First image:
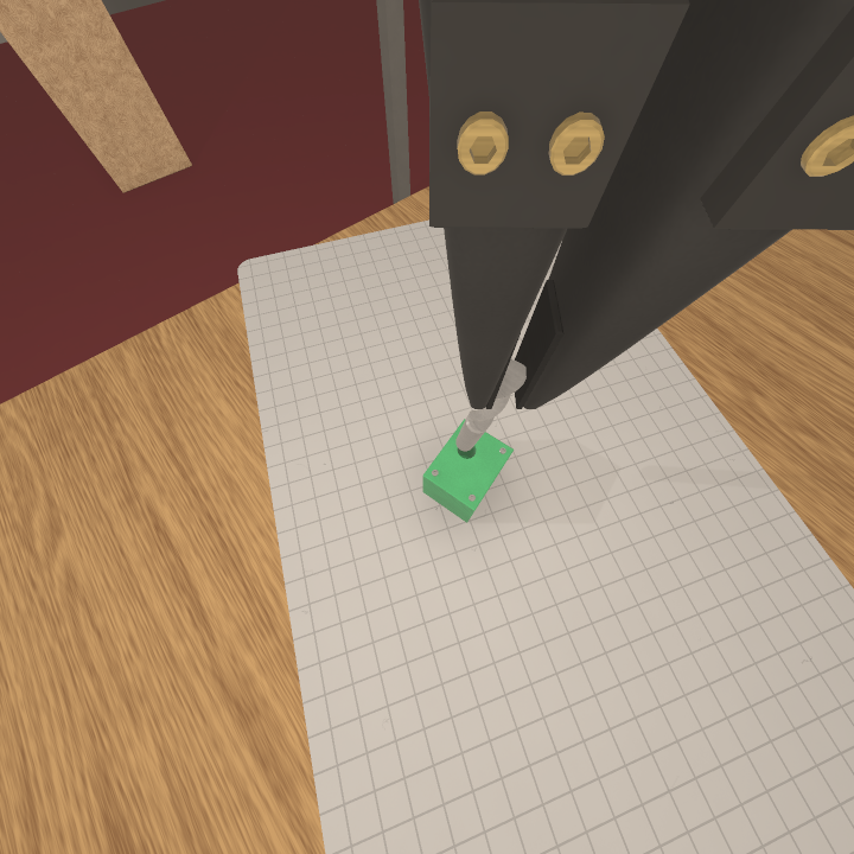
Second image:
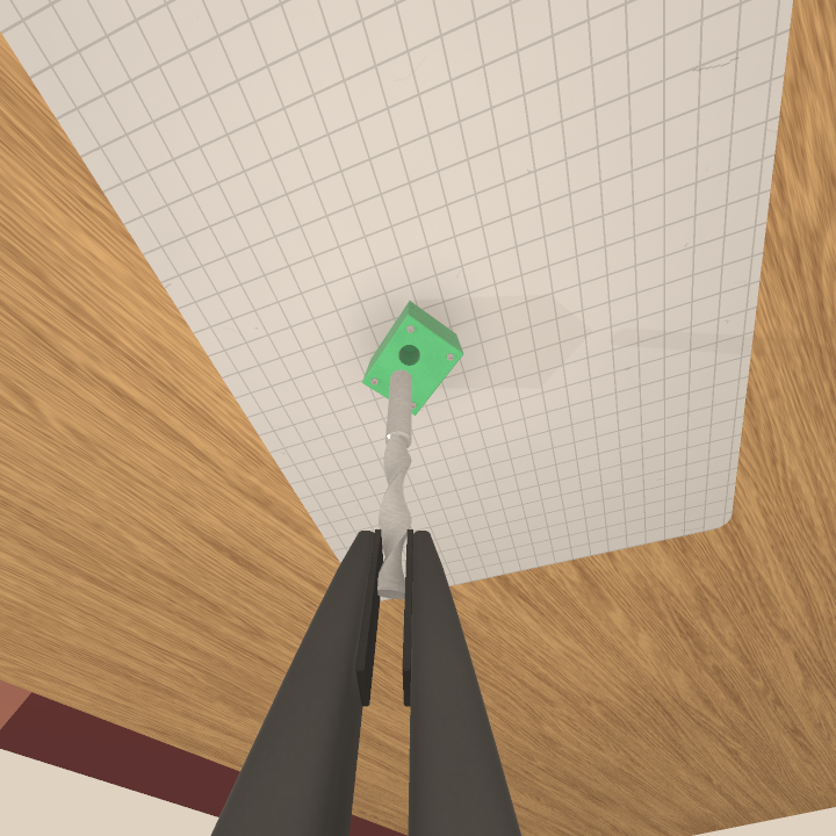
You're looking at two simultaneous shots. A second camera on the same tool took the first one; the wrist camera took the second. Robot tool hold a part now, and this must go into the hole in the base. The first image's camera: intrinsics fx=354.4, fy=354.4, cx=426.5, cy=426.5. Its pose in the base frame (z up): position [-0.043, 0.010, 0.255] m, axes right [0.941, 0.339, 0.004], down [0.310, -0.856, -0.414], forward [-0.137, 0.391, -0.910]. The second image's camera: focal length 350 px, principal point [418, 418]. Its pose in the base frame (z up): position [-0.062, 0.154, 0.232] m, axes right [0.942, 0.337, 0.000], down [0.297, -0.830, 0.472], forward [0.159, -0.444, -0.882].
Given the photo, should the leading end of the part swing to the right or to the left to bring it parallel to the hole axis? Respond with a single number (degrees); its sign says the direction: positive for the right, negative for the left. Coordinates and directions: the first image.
4.0

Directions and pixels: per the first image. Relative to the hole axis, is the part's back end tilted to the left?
No

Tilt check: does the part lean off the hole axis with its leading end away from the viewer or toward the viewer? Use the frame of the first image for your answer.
Away

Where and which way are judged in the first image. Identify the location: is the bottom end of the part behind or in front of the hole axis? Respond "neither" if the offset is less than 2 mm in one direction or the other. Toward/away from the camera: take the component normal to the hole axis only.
In front
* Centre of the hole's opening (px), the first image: [466, 449]
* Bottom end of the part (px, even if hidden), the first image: [464, 442]
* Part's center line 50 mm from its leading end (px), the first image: [478, 420]
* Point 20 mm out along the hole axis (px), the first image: [470, 437]
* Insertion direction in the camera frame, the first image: [0.00, 0.41, 0.91]
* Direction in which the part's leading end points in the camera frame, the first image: [-0.02, 0.24, 0.97]
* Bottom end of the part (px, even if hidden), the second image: [401, 377]
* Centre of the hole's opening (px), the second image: [409, 355]
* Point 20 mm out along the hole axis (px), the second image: [408, 367]
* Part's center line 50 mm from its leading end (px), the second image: [398, 445]
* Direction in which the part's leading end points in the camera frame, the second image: [-0.02, -0.63, 0.78]
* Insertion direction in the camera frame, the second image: [0.00, -0.47, 0.88]
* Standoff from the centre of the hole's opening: 23.1 mm
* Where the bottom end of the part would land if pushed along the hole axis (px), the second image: [402, 362]
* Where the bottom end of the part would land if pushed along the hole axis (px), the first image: [461, 456]
